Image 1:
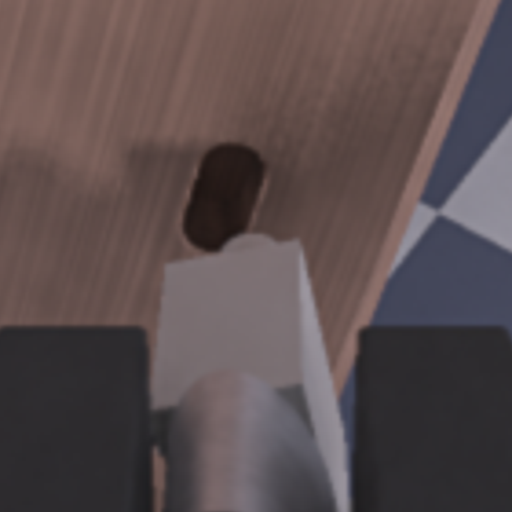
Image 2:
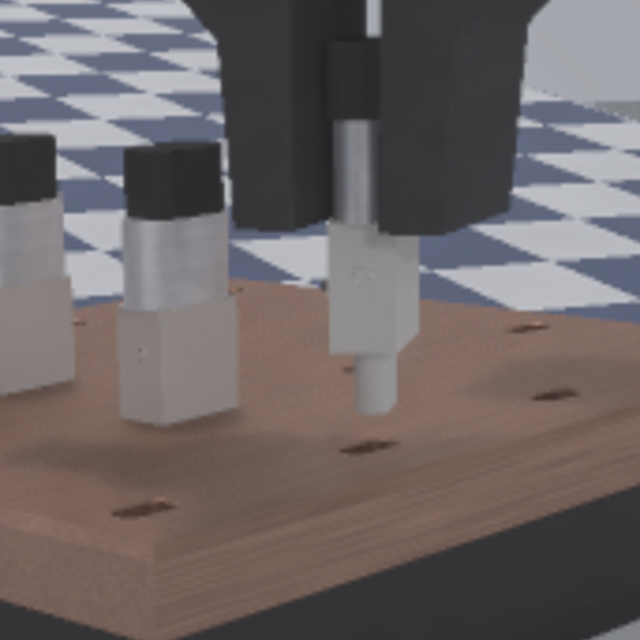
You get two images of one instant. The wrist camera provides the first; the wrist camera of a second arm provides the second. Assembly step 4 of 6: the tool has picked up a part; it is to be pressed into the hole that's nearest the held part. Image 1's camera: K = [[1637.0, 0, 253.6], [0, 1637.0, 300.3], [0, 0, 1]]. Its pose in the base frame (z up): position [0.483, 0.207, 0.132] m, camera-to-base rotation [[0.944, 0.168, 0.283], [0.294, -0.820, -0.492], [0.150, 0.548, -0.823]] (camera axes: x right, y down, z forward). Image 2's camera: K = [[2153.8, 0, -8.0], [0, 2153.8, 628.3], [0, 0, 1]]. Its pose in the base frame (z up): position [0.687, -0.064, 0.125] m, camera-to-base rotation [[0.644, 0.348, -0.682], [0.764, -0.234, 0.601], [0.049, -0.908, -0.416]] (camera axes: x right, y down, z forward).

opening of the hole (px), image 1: [222, 201]
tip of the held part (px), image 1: [258, 285]
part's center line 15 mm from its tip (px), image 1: [256, 406]
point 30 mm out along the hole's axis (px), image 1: [214, 444]
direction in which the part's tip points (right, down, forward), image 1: [0.01, -0.51, 0.86]
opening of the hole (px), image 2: [367, 446]
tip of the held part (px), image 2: [375, 407]
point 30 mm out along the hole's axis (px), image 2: [367, 220]
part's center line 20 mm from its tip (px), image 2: [374, 254]
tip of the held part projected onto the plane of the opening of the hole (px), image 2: [375, 453]
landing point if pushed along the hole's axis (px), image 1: [258, 242]

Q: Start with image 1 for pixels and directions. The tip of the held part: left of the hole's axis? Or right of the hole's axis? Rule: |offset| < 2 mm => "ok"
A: right

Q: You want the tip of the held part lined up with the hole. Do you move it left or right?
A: left

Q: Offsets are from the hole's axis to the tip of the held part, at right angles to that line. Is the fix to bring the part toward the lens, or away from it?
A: Toward the lens, 3.4 mm.

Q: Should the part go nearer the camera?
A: Yes

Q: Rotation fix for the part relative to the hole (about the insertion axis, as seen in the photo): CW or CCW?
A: CW

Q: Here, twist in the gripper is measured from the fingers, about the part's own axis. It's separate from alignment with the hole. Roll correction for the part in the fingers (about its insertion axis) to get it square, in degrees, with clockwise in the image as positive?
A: 12°

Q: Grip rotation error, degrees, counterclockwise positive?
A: +12°

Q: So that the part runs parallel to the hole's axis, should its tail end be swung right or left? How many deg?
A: 1° right

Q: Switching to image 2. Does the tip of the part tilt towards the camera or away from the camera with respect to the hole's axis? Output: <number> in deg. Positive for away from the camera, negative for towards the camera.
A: 0
